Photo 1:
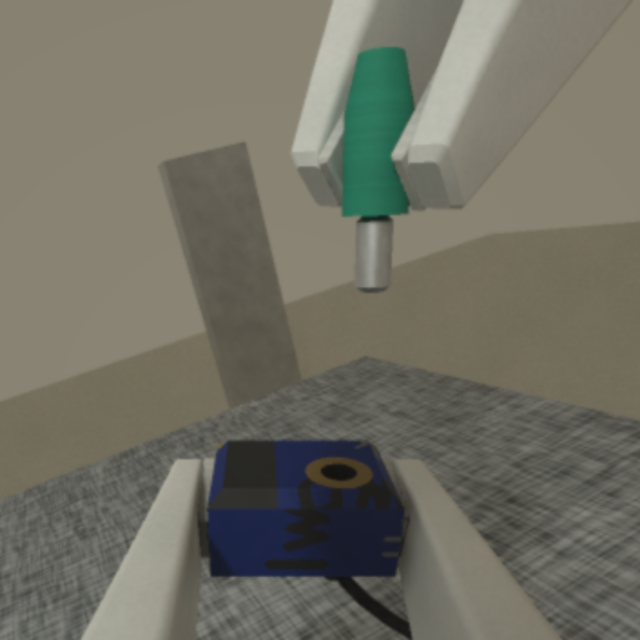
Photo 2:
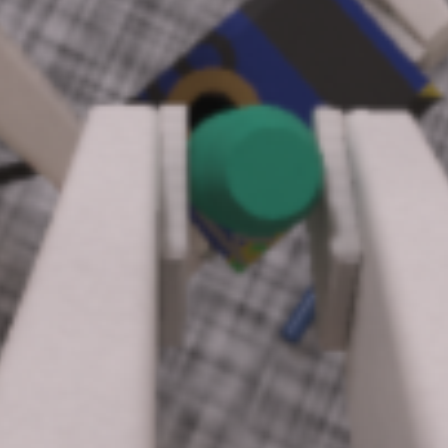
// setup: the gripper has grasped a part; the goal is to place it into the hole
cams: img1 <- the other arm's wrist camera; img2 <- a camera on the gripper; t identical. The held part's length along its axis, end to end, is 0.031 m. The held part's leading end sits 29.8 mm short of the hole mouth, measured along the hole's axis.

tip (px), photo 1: [372, 291]
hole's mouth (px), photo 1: [338, 472]
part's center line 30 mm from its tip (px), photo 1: [380, 65]
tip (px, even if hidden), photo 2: [224, 168]
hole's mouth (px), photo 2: [212, 117]
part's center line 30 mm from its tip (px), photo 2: [270, 172]
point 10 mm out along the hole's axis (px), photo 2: [217, 114]
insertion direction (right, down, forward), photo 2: [0.01, 0.09, 1.00]
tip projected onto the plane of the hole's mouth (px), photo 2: [210, 167]
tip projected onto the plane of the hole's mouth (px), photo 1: [358, 461]
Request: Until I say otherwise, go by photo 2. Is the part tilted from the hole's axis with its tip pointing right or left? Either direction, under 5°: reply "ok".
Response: ok
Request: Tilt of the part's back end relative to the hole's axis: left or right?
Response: right
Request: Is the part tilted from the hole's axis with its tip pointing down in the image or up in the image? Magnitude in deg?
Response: up, 0.4°
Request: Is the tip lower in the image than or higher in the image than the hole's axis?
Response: lower
